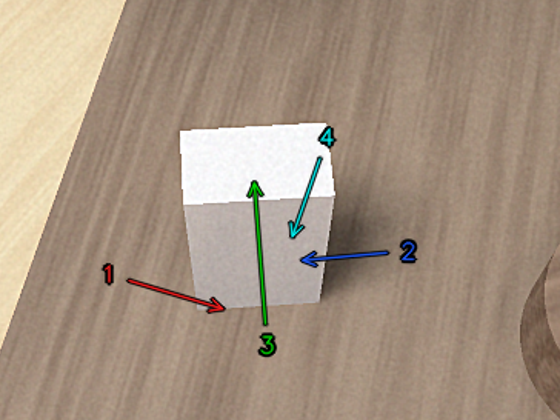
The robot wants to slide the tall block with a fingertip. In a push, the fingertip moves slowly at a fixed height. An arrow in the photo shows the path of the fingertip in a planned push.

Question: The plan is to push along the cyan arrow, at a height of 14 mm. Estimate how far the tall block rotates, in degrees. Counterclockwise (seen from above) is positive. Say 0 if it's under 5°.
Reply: -26
